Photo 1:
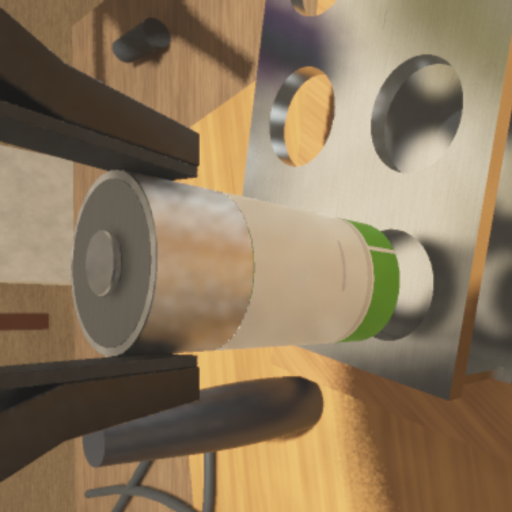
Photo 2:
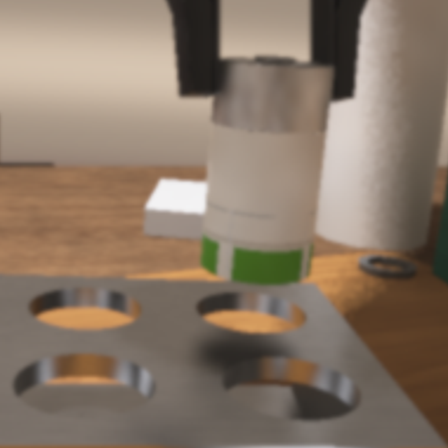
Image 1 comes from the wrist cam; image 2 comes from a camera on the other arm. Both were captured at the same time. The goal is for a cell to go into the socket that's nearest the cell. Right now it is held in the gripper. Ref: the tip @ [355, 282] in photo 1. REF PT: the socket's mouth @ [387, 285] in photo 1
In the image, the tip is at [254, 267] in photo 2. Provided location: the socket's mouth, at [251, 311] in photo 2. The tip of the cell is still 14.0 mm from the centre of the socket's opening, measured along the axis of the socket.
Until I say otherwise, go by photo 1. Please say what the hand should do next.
It's lined up and straight, so slide it straight in.
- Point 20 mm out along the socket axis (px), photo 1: [339, 281]
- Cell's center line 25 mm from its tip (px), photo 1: [279, 276]
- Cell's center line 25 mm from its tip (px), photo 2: [262, 186]
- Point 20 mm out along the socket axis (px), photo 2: [257, 248]
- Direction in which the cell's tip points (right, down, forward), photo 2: [-0.06, 0.96, 0.27]
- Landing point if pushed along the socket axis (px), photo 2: [250, 311]
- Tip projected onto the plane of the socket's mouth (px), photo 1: [387, 284]
